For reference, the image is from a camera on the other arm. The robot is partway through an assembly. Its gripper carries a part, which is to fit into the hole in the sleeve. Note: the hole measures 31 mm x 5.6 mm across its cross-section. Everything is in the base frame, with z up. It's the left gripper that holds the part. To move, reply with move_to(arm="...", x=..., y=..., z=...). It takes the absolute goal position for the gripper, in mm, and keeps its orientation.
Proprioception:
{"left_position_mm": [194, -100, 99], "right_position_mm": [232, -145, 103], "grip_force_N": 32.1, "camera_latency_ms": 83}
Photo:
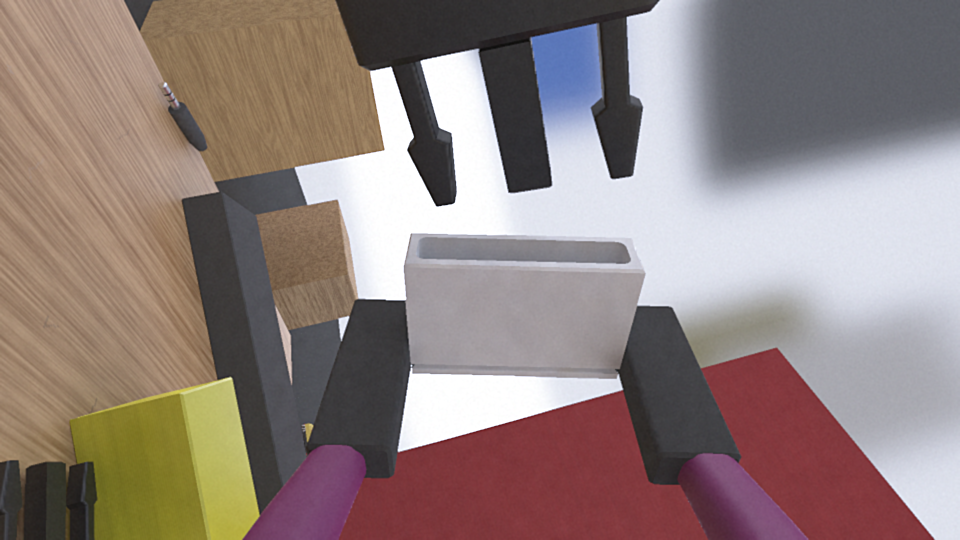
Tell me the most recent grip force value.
32.1 N
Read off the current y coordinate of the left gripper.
-100
